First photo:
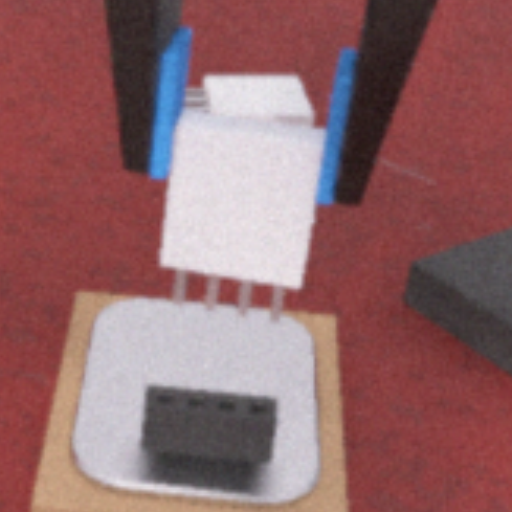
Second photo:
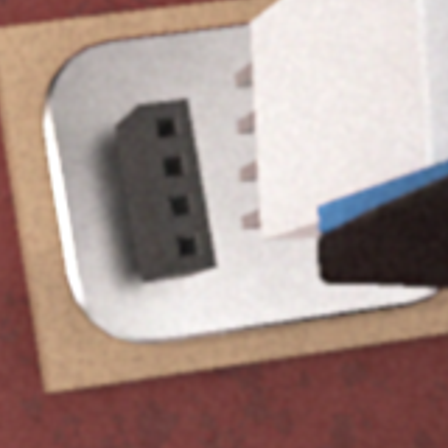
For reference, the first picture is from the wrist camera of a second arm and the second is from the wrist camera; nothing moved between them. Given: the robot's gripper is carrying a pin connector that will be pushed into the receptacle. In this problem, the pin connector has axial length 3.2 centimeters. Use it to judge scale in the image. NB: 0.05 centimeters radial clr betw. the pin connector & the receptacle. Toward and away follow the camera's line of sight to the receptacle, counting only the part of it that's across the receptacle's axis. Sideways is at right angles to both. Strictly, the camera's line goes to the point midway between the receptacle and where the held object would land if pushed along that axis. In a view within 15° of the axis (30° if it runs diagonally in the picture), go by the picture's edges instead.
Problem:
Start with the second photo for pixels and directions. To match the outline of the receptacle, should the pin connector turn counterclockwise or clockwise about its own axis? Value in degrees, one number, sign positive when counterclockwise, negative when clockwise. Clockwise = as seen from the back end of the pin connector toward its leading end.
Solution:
7

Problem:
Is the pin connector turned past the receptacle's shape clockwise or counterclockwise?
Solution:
clockwise

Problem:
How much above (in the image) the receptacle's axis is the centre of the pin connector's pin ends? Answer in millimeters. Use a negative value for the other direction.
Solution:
-0.6

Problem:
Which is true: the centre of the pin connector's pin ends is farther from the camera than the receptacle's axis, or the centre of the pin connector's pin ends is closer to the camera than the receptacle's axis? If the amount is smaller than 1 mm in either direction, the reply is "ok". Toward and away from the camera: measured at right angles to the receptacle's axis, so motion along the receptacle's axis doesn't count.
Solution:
ok

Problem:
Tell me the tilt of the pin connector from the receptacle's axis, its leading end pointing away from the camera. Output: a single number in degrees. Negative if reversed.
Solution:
-1
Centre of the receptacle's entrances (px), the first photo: (210, 402)
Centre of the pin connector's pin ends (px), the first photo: (226, 311)
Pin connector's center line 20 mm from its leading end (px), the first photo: (241, 198)
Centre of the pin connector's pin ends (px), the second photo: (244, 151)
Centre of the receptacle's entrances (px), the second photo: (177, 185)
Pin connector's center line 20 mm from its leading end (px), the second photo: (361, 91)
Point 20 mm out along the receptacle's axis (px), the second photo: (253, 140)
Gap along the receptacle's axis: 18.5 mm
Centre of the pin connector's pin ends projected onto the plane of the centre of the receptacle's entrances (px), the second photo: (176, 191)
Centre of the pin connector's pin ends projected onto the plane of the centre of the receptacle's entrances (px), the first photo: (215, 404)
